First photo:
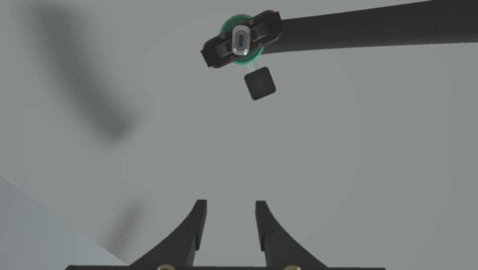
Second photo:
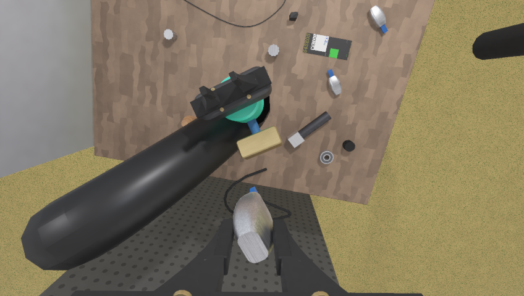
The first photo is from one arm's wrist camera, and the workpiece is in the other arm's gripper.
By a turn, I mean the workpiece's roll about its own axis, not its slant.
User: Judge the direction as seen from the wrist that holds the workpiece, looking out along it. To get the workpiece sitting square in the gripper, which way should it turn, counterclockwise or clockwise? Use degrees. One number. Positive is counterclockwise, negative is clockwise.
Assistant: -29

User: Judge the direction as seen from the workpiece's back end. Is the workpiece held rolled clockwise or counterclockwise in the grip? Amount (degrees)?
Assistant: counterclockwise, 29°
